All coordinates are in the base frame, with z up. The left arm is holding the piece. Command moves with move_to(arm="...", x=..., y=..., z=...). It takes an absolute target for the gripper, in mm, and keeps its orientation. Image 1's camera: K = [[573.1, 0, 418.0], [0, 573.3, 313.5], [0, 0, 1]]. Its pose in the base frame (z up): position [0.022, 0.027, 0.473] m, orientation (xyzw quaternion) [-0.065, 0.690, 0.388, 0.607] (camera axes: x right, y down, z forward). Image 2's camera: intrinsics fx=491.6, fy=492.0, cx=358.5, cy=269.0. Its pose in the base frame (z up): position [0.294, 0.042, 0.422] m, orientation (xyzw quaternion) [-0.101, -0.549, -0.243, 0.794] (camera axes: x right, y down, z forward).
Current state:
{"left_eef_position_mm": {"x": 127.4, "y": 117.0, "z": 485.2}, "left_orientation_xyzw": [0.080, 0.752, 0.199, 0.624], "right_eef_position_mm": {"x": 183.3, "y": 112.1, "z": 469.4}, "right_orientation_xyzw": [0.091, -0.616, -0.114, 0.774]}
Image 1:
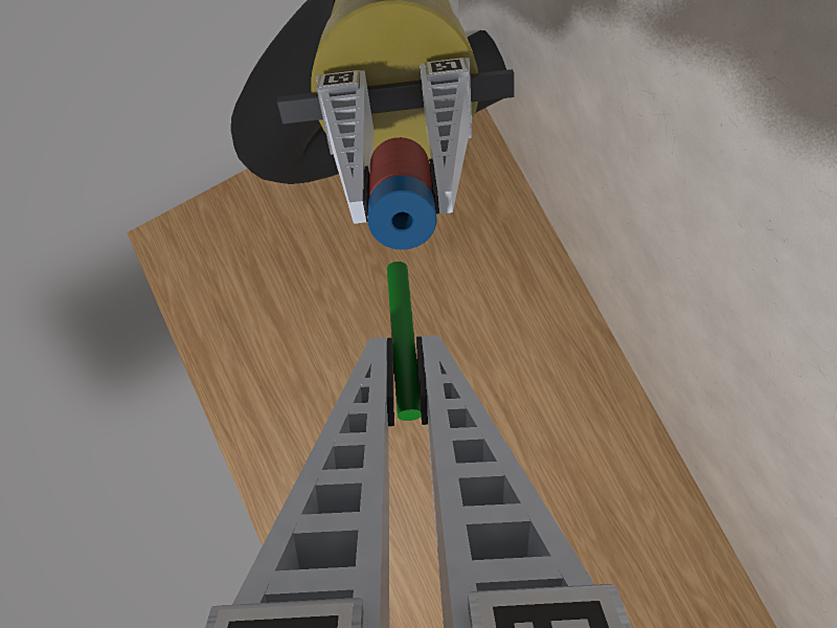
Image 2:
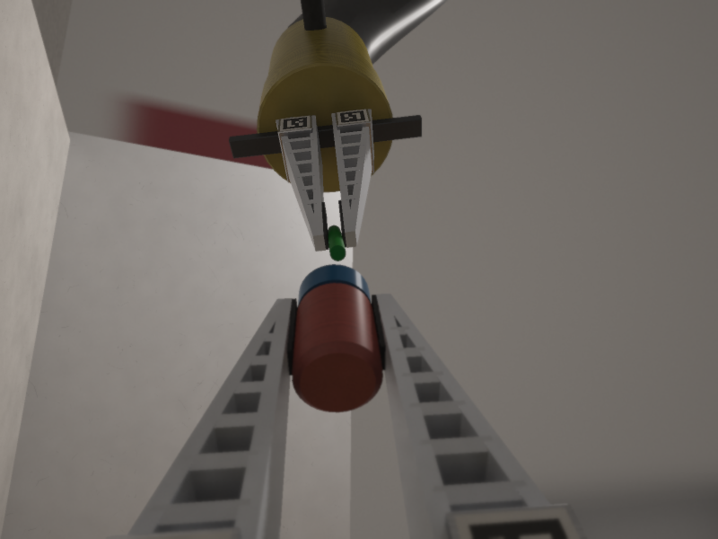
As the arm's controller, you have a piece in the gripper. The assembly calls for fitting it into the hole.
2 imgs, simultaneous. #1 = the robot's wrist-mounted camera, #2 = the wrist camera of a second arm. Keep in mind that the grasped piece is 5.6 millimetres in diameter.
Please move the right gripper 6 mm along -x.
move_to(arm="right", x=177.3, y=112.1, z=469.4)

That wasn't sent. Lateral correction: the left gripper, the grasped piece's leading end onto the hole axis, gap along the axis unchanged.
move_to(arm="left", x=127.1, y=119.0, z=483.8)
